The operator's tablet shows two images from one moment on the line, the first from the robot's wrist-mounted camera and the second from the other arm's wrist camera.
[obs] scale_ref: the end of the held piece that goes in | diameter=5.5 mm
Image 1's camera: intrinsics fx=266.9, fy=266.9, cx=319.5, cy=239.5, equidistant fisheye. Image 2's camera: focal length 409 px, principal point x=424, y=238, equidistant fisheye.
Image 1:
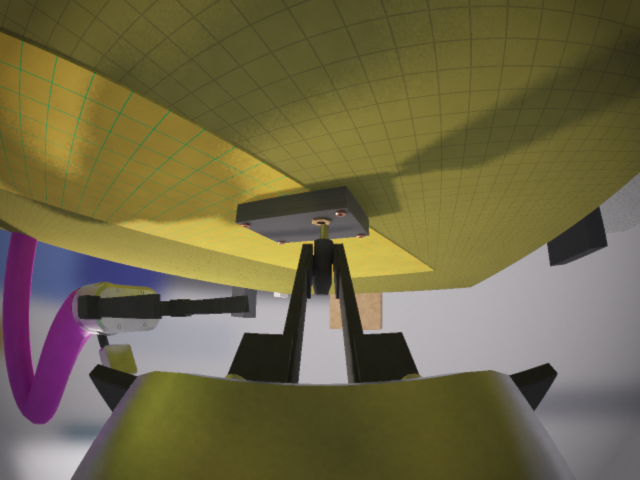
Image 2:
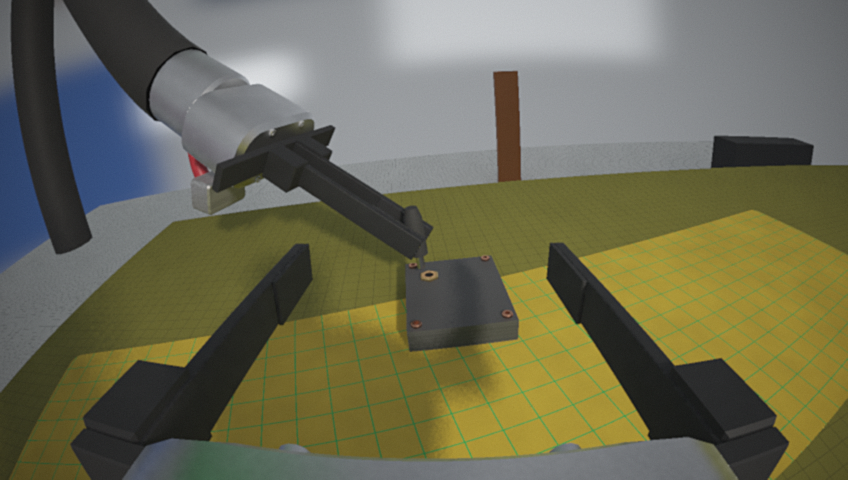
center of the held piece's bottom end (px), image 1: x=324, y=225
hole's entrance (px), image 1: x=321, y=222
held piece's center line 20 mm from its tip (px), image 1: x=323, y=255
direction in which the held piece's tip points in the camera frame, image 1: [0.05, -0.95, 0.32]
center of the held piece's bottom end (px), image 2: x=421, y=268
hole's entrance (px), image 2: x=429, y=274
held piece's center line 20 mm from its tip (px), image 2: x=416, y=241
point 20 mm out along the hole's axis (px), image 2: x=426, y=247
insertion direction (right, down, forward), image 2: [0.09, 0.91, 0.41]
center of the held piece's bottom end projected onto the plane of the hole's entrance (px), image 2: x=422, y=272
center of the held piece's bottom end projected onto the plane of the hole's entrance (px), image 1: x=324, y=220
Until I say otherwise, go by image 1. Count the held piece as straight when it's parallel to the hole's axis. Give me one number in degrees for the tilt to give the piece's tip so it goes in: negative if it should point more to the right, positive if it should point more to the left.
+2°
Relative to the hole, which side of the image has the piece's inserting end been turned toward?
Right
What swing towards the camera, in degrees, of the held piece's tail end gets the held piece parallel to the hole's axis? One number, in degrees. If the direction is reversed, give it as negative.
-4
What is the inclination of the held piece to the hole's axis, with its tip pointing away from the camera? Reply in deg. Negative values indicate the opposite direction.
4
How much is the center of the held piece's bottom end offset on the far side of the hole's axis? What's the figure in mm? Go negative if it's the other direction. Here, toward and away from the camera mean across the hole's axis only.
-5.7
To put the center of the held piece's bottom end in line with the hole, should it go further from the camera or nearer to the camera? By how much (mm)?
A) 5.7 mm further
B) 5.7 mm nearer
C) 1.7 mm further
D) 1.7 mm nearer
A
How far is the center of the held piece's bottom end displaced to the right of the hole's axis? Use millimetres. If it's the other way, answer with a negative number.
2.2
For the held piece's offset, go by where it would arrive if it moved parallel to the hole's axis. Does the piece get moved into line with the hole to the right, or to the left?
left
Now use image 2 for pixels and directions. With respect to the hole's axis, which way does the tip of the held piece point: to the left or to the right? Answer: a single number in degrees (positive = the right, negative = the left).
4
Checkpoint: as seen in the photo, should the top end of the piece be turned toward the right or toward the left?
right
